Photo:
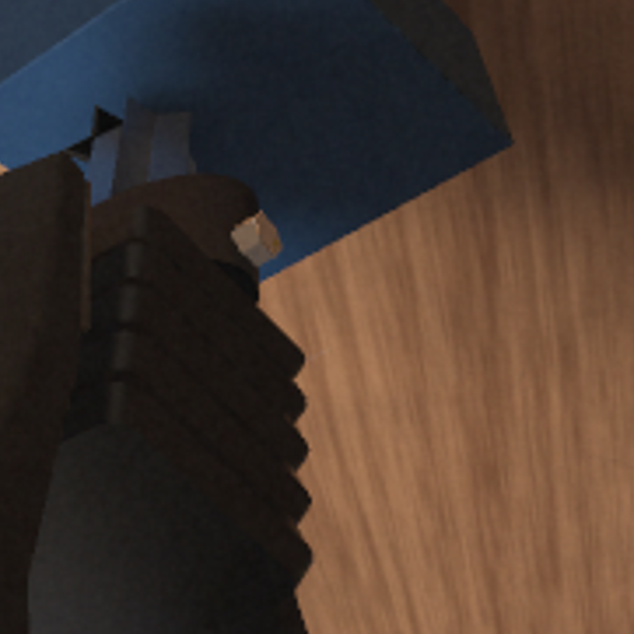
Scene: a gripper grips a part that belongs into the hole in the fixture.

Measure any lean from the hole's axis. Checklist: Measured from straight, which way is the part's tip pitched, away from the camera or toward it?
The tip is pitched 6° away from the camera.
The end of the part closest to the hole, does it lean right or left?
It leans right.
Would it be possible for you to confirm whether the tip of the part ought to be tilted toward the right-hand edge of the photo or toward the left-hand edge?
It ought to be tilted toward the left-hand edge.
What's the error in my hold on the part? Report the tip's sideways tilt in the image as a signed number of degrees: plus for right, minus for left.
5°
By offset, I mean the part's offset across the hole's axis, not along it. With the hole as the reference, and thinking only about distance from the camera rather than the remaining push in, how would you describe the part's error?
Closer to the camera than the target
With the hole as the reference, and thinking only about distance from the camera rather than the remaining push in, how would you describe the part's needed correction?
Further from the camera
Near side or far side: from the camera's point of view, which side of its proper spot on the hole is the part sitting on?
Near side
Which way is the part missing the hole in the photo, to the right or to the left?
It's missing it to the right.
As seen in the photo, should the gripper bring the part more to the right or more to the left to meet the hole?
It should bring it more to the left.
